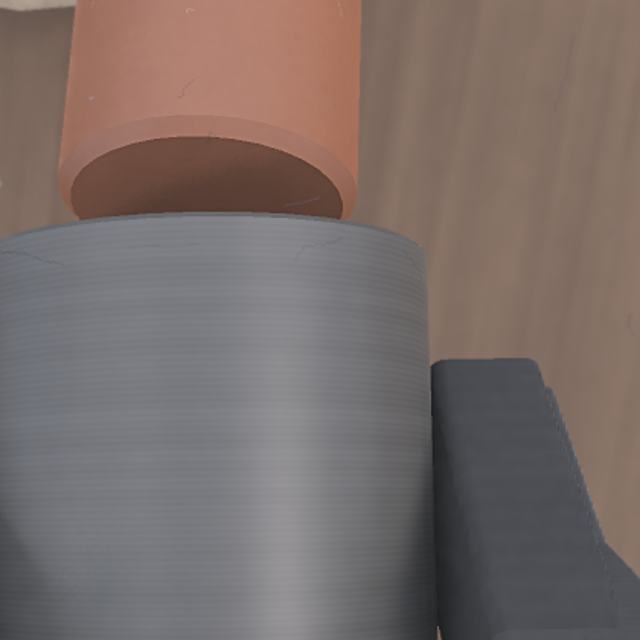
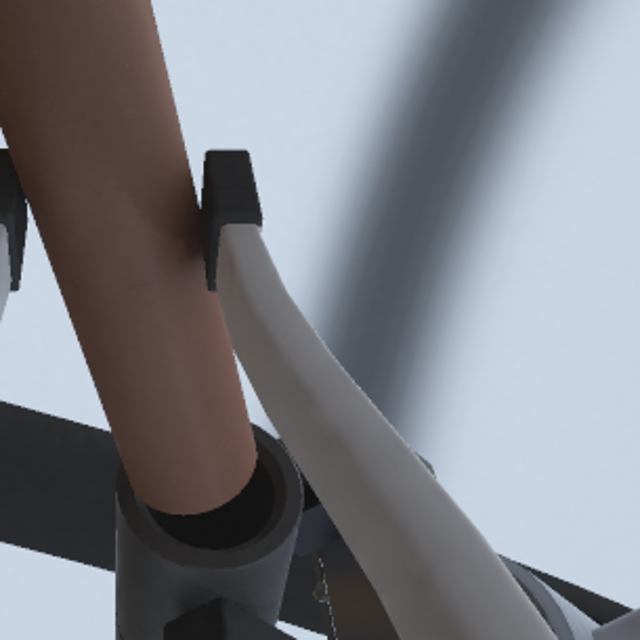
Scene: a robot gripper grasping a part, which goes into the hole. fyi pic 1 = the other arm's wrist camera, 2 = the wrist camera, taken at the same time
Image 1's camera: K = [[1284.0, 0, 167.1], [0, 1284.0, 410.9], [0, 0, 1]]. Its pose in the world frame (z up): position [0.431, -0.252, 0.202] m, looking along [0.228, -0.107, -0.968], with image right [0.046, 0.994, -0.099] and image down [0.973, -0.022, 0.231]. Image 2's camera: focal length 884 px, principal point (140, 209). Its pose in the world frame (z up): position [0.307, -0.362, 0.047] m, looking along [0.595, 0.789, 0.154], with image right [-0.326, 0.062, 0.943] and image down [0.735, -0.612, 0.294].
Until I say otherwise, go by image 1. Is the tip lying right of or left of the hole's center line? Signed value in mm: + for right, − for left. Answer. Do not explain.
+0.9
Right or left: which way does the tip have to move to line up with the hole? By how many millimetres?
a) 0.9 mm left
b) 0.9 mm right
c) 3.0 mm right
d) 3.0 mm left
a
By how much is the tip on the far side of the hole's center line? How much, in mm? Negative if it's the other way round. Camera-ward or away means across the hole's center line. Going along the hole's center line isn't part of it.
+3.5
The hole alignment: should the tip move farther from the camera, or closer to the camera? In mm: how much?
closer, 3.5 mm
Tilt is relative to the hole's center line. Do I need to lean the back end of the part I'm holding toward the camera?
Yes.
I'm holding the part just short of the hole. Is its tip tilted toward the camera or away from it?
Toward the camera.
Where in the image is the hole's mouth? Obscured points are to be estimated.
(195, 263)
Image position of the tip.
(205, 207)
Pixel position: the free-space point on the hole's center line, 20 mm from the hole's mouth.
(192, 18)
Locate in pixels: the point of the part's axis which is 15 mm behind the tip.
(215, 51)
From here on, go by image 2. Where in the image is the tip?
(192, 462)
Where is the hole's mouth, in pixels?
(209, 483)
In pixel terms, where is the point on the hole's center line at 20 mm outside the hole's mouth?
(217, 416)
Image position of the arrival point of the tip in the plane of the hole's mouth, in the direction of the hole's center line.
(191, 479)
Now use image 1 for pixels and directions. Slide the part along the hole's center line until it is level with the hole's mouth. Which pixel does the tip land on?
(206, 271)
